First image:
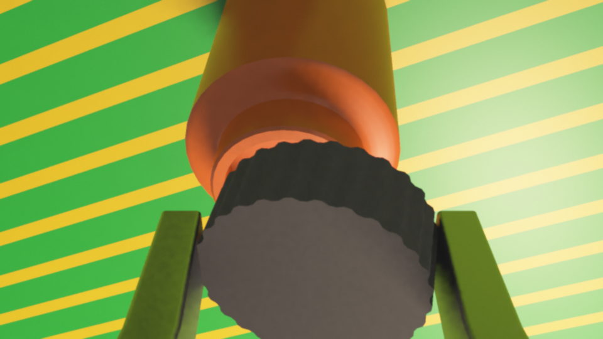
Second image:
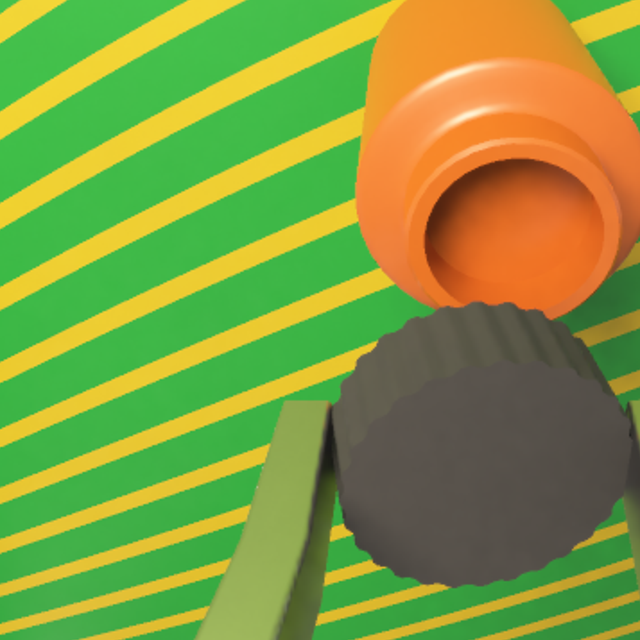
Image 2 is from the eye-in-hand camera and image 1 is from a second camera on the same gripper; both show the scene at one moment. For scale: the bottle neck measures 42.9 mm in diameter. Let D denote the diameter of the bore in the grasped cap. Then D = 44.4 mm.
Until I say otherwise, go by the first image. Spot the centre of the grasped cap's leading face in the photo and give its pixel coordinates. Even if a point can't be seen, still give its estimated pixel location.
(325, 226)

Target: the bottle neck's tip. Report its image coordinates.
(287, 191)

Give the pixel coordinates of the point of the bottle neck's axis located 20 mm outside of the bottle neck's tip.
(282, 243)

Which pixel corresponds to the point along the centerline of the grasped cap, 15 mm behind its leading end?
(312, 278)

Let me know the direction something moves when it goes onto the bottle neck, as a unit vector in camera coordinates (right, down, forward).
[0.05, -0.62, 0.78]

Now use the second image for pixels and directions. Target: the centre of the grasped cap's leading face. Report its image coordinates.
(469, 421)

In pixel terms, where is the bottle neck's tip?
(515, 241)

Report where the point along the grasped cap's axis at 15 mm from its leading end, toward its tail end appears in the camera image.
(488, 478)

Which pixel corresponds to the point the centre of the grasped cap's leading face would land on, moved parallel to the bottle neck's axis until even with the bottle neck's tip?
(459, 318)

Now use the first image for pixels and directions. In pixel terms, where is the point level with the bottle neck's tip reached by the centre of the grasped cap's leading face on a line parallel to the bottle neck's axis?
(329, 140)

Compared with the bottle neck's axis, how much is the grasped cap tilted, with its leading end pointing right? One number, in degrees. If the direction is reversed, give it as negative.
8

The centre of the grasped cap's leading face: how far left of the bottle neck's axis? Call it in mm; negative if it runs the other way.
-9.9

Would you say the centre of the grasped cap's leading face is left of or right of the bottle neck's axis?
right

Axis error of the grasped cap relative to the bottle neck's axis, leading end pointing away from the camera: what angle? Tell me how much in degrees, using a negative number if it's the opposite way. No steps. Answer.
-3

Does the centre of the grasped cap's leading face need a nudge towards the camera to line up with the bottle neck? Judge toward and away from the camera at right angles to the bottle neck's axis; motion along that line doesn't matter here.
no

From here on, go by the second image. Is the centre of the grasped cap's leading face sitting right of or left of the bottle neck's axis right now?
left

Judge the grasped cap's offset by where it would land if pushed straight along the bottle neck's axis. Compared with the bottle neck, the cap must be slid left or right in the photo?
Right
